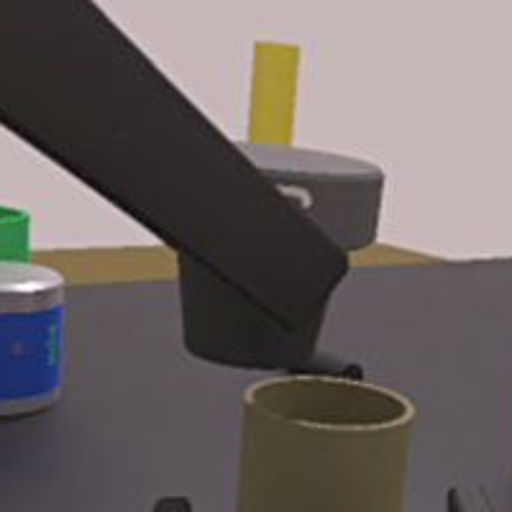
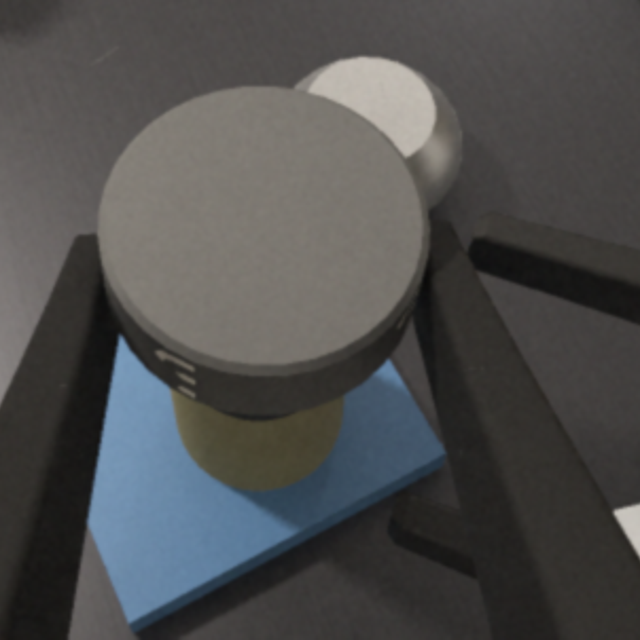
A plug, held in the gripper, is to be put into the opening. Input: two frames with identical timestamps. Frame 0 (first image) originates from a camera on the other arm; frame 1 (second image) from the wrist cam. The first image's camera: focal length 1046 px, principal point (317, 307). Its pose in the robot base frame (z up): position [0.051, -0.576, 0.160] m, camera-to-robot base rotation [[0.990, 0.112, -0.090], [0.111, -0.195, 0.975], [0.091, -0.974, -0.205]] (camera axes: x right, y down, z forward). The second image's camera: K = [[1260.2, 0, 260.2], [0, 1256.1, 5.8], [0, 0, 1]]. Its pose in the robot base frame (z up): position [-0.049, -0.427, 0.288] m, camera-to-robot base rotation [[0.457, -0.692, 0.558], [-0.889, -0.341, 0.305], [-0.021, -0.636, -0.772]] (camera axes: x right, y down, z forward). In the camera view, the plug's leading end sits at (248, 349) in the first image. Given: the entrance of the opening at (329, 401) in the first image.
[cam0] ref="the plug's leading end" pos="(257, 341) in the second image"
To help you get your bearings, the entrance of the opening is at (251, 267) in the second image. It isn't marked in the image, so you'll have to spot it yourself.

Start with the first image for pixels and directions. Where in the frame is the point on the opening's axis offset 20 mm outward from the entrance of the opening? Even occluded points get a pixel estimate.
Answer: (338, 303)
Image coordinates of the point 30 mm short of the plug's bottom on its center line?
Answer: (265, 193)
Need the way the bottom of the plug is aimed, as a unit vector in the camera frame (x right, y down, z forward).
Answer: [-0.12, 0.96, 0.24]
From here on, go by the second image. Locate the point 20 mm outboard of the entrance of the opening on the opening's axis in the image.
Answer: (248, 206)
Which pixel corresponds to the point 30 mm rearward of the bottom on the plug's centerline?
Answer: (262, 242)
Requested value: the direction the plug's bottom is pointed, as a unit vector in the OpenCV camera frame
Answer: [-0.03, 0.64, 0.77]
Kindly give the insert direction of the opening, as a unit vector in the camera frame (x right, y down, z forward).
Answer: [0.02, 0.64, 0.77]
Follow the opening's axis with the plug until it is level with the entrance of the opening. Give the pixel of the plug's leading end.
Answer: (259, 371)
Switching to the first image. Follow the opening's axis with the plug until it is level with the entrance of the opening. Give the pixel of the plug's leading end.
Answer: (244, 405)
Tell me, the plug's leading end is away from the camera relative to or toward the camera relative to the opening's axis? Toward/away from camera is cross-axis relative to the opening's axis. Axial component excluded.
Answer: Toward
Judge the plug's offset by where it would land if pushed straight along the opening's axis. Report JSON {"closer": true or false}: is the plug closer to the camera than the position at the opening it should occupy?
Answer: {"closer": true}
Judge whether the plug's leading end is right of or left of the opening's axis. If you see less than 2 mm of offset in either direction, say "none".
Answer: Left
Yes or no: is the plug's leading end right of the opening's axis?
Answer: No
